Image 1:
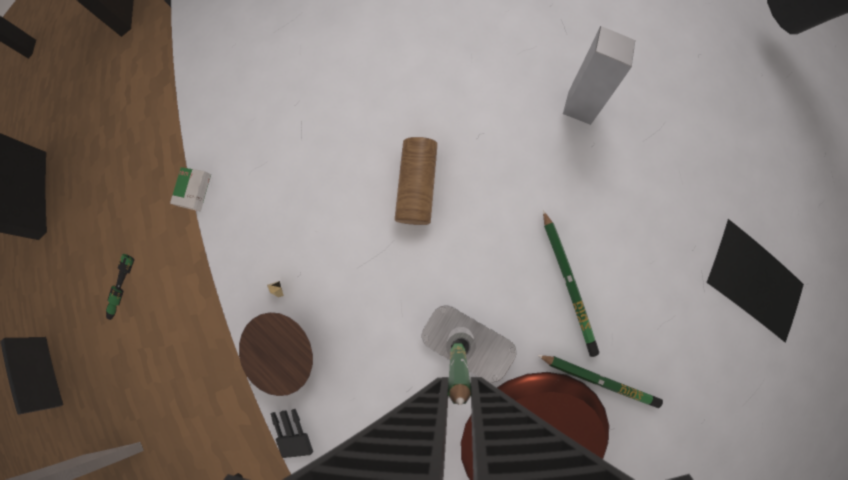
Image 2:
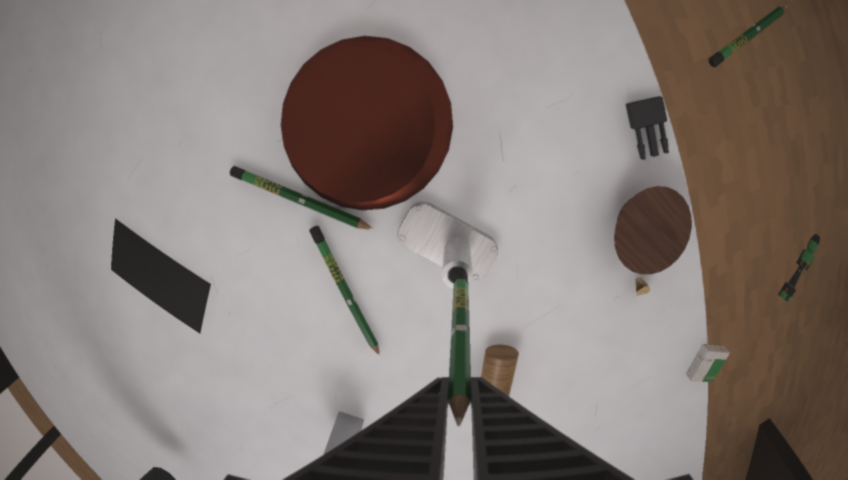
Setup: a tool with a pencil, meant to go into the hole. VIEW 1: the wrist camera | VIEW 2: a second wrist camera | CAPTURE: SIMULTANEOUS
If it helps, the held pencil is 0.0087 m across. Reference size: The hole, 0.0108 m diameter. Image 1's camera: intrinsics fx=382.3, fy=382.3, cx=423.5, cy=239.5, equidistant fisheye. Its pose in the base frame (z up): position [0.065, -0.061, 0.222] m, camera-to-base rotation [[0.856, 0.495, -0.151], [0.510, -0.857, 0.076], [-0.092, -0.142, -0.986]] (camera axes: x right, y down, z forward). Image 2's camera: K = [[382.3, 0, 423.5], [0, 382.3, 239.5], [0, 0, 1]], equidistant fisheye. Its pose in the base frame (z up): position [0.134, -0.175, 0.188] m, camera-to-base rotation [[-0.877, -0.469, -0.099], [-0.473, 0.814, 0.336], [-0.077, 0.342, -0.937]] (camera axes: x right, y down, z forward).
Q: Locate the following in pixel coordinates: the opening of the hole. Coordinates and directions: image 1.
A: (461, 347)
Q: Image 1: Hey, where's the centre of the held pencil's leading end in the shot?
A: (457, 346)
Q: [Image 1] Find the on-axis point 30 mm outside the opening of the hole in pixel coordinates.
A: (461, 354)
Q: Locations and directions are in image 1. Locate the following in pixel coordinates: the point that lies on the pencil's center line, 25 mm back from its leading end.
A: (458, 353)
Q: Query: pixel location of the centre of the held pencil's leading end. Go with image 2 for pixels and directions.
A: (460, 275)
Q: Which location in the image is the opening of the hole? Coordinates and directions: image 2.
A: (457, 275)
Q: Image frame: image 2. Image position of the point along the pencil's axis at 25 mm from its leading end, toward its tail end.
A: (460, 294)
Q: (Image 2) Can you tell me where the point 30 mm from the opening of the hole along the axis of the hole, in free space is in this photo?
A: (457, 298)
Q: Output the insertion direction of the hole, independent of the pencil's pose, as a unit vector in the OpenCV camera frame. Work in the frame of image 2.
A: [0.08, -0.34, 0.94]
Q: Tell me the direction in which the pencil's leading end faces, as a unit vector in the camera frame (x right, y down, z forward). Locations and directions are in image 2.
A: [0.09, -0.32, 0.94]
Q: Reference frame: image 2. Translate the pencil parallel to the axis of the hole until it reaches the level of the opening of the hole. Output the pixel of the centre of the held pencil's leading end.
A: (460, 275)
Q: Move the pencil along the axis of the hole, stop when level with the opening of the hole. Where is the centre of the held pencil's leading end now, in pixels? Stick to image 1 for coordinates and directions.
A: (457, 346)
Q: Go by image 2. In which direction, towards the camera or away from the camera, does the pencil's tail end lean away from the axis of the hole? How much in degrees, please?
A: 1° towards
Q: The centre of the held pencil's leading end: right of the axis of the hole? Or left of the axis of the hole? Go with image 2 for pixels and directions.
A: right
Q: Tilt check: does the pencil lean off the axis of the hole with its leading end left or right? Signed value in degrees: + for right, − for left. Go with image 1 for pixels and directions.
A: -1
